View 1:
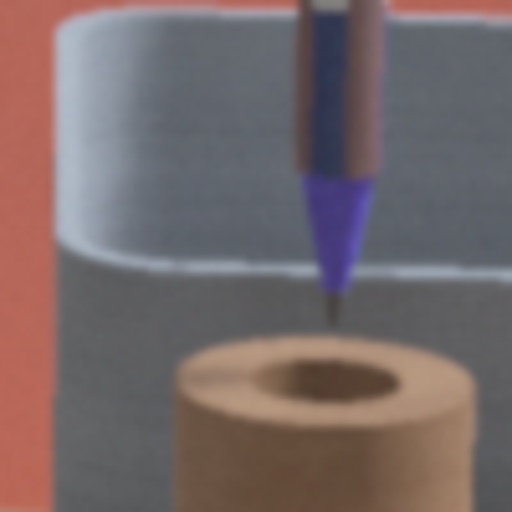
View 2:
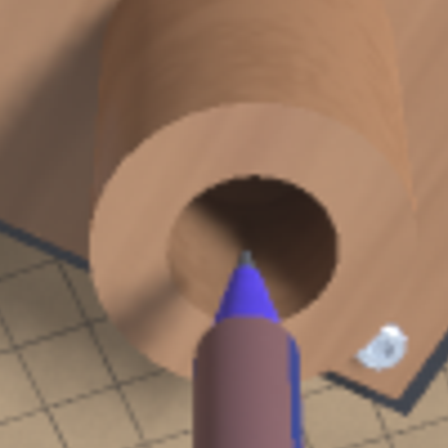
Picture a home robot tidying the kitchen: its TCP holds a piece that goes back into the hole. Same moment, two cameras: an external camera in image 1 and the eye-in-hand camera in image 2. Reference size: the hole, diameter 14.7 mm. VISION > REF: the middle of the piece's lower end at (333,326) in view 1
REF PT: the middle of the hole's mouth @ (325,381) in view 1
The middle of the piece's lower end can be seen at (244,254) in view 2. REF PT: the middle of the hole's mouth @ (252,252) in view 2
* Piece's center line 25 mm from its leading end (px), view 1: (340,65)
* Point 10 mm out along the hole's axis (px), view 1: (327,278)
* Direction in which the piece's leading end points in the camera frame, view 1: [-0.05, 0.93, 0.38]
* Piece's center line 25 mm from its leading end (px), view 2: (247,432)
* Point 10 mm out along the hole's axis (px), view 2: (254,317)
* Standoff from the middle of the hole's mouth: 4.6 mm
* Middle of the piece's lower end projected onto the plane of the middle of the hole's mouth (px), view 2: (244,225)
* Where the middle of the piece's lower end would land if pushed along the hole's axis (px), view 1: (332,373)
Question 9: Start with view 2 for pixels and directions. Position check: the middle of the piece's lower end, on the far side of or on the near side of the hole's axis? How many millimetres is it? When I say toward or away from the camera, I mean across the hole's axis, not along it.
Near side, 2.6 mm
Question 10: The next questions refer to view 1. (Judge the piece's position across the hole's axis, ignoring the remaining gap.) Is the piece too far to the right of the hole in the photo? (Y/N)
Y
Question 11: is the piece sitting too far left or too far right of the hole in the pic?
too far right
